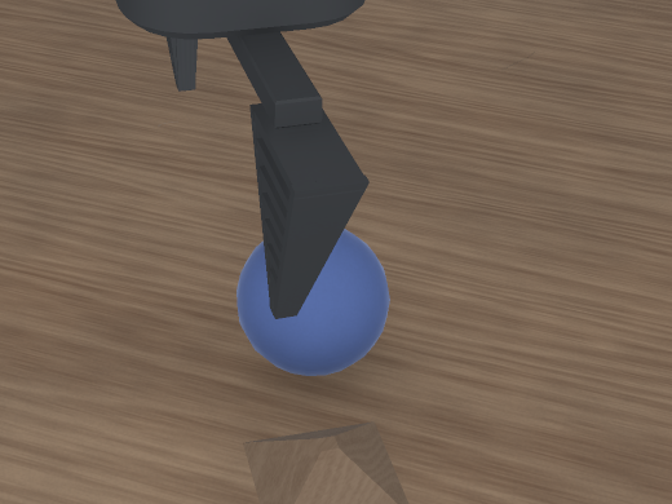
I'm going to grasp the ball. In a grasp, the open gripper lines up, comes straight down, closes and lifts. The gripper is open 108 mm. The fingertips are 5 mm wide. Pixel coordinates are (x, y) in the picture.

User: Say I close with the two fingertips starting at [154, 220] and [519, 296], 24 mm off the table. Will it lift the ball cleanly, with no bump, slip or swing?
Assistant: No
